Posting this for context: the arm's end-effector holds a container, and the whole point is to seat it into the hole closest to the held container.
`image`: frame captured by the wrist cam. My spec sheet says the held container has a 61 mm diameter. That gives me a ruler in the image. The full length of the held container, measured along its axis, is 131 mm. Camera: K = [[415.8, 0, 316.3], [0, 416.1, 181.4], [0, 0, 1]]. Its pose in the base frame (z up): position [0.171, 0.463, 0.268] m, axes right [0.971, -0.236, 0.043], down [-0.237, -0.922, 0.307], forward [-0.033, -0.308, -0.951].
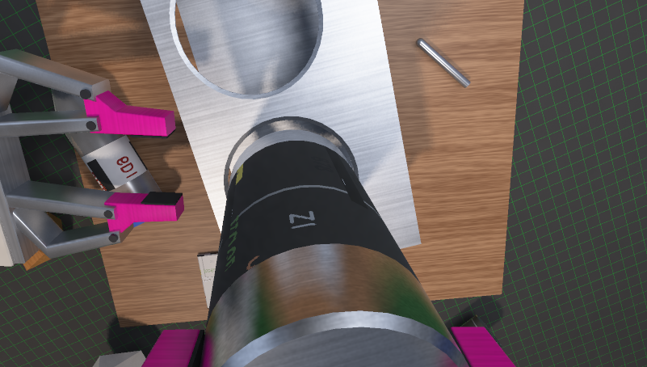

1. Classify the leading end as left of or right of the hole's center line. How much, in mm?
0 mm
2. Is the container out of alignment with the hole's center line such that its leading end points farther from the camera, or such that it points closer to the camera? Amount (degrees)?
4° closer
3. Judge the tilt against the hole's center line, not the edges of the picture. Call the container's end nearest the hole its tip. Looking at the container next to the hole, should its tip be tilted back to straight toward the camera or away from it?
Its tip should be tilted back away from the camera.
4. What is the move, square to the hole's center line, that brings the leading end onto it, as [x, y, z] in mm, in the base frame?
[-0.1, 0.2, 0.0]
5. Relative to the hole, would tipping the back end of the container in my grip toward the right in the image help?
No
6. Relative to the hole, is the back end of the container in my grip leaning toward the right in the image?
Yes
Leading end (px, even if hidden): (291, 188)
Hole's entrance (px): (291, 183)
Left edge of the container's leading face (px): (233, 187)
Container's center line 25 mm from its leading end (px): (296, 210)
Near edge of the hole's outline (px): (294, 120)
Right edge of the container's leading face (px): (347, 188)
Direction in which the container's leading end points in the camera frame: [-0.13, -0.38, 0.92]
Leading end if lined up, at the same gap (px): (291, 187)
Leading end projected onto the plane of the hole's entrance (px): (292, 184)
